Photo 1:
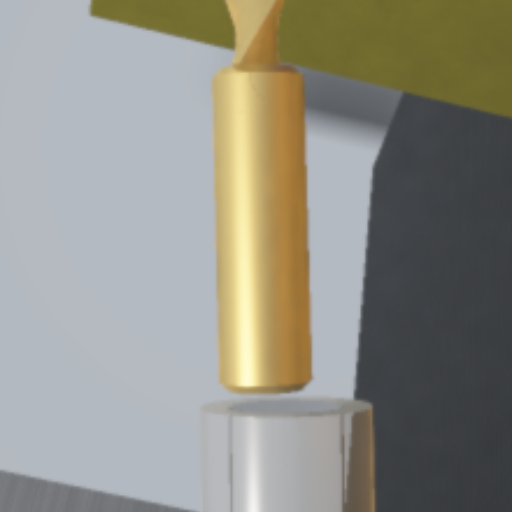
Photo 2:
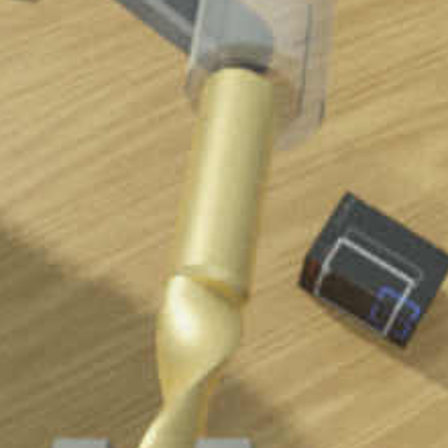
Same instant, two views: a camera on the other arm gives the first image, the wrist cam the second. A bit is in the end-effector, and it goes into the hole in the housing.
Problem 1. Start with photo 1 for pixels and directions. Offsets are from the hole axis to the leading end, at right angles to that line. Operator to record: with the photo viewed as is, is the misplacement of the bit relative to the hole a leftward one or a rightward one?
Leftward
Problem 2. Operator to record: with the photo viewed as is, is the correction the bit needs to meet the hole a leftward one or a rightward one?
Rightward
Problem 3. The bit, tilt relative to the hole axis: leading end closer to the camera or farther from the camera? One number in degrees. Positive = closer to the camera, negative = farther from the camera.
-1
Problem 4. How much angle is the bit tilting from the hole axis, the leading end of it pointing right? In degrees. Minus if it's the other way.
+1
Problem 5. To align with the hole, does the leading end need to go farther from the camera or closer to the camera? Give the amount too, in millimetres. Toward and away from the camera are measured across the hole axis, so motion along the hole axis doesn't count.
farther, 2 mm
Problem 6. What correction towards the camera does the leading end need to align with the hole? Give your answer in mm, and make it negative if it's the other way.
-2
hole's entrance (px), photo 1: x=286, y=406
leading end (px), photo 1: x=265, y=389
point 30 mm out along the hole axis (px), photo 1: x=282, y=149
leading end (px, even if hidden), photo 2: x=242, y=95
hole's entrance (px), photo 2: x=255, y=100
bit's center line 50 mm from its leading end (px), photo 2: x=191, y=381
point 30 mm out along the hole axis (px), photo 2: x=234, y=261
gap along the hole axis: 2 mm
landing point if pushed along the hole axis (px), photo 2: x=244, y=84
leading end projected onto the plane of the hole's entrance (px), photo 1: x=266, y=408
